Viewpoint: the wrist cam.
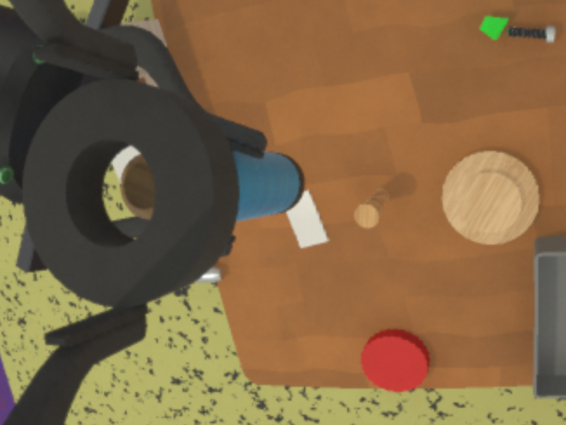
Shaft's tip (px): (143, 185)
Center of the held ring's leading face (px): (143, 192)
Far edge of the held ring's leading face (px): (61, 194)
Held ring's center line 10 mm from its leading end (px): (116, 193)
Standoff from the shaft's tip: 4 mm
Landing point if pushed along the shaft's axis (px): (152, 191)
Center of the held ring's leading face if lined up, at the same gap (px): (134, 186)
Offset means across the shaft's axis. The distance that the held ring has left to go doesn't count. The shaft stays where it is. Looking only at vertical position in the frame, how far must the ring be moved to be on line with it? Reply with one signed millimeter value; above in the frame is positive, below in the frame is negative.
+1 mm
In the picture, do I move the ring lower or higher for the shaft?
Move it higher in the picture.
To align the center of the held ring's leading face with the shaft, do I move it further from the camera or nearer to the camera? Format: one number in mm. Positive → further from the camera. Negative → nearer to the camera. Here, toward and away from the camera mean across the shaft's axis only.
2
